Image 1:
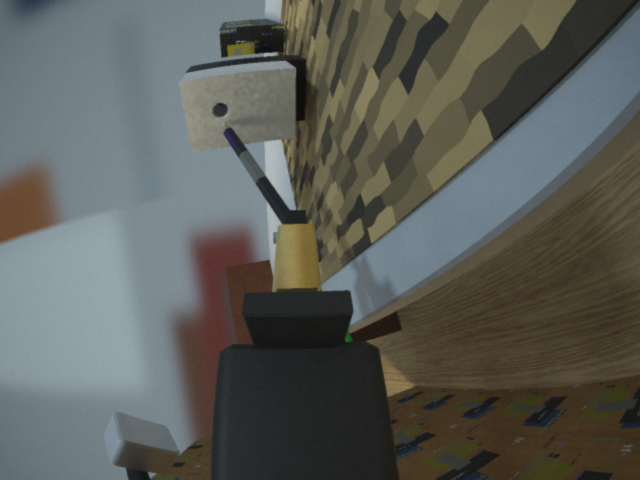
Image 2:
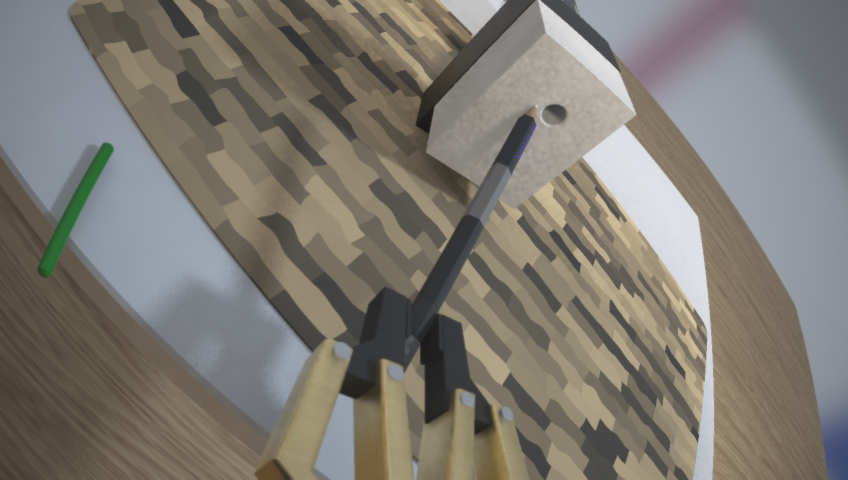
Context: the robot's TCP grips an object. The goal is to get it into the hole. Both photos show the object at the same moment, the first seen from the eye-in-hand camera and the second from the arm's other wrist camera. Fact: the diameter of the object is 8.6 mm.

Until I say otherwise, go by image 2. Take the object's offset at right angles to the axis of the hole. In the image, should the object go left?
No
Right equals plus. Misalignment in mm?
-7 mm
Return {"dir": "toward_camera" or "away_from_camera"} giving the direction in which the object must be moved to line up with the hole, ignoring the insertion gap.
{"dir": "away_from_camera"}
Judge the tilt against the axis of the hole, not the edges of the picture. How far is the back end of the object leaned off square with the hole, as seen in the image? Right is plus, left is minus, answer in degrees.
-22°
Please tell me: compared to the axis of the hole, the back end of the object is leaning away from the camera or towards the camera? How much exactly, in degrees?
Away, 1°
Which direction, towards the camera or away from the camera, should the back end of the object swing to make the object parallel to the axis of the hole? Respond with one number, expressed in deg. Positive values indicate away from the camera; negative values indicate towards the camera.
-1
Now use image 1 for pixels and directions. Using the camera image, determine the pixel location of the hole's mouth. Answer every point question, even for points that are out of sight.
[220, 110]
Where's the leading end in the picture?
[222, 123]
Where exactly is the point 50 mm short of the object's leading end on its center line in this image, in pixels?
[247, 160]
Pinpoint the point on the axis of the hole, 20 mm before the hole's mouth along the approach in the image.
[220, 118]
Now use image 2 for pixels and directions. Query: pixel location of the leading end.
[536, 104]
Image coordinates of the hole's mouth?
[554, 115]
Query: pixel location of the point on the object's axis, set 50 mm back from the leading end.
[496, 179]
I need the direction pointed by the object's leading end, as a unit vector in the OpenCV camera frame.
[0.46, -0.75, 0.48]
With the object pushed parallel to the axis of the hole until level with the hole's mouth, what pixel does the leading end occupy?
[536, 103]
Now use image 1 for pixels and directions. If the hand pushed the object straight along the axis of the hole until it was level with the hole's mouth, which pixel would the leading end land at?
[222, 123]
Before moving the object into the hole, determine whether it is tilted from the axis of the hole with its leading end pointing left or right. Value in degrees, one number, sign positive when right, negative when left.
-19
